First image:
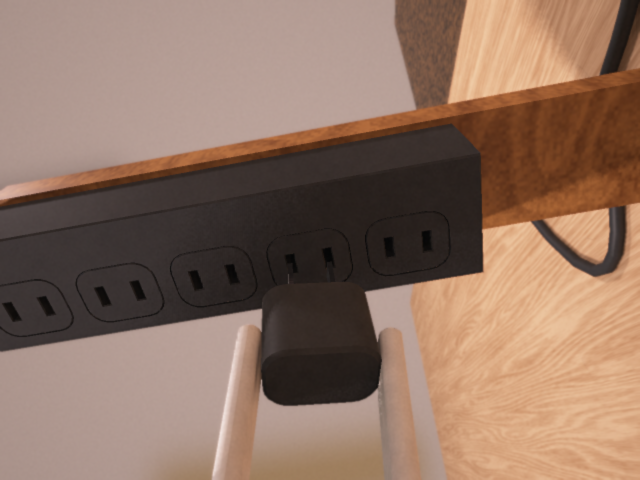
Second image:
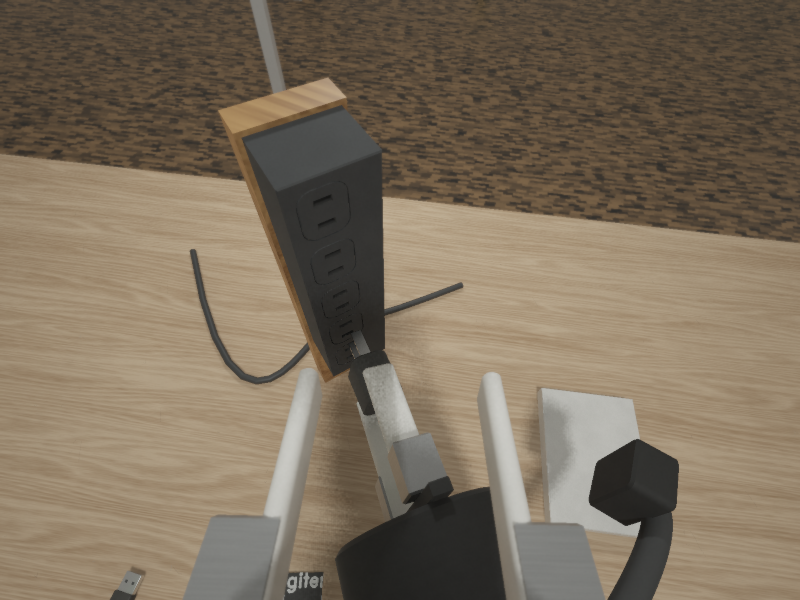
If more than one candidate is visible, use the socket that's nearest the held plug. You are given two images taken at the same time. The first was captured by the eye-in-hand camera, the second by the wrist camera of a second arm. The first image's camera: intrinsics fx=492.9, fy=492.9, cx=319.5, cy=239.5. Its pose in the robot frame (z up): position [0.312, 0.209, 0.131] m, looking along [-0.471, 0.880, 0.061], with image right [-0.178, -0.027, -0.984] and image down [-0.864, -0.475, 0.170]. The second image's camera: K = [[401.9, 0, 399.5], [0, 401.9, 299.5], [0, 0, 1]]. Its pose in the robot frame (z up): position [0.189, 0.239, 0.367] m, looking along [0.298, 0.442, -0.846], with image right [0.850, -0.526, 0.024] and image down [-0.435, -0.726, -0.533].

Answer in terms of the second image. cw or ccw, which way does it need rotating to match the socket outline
ccw
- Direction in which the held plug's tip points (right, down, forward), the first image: [-0.09, -0.57, 0.82]
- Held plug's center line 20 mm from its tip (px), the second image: (366, 365)
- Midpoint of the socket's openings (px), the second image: (346, 329)
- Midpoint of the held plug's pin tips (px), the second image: (354, 337)
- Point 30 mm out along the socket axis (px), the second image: (370, 367)
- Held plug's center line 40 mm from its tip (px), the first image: (320, 364)
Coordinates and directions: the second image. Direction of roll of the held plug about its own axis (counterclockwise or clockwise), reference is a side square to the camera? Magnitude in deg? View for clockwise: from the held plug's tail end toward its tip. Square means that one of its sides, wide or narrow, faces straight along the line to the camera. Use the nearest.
Clockwise, 17.8°
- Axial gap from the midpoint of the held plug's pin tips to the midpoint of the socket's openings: 7 mm
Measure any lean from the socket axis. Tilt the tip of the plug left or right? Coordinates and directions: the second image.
Left
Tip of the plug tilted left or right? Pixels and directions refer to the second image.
Right
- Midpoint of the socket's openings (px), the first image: (310, 261)
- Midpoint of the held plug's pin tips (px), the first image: (309, 269)
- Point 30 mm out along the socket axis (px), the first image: (311, 315)
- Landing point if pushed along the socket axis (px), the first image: (309, 258)
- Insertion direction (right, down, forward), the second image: [-0.53, -0.73, 0.44]
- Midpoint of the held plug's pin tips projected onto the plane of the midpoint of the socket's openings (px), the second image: (348, 328)
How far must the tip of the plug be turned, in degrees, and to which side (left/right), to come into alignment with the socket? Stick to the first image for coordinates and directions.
3.4 degrees, right
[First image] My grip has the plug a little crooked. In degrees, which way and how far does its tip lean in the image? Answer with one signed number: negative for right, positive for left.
3.4°
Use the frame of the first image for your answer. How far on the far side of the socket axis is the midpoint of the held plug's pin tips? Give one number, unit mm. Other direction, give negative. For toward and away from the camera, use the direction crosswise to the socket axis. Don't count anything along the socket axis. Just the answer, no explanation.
-1
